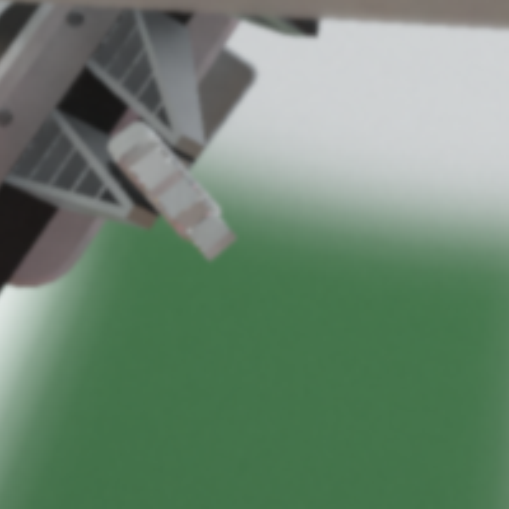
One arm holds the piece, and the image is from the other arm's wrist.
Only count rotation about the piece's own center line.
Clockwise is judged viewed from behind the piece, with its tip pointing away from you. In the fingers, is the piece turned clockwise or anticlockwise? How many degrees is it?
19.7° anticlockwise
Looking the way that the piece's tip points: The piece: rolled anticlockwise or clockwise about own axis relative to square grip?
Anticlockwise
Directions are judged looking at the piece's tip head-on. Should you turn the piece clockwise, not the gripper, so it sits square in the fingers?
No
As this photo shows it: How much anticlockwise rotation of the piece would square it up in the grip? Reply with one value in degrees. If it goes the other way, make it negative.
19.7
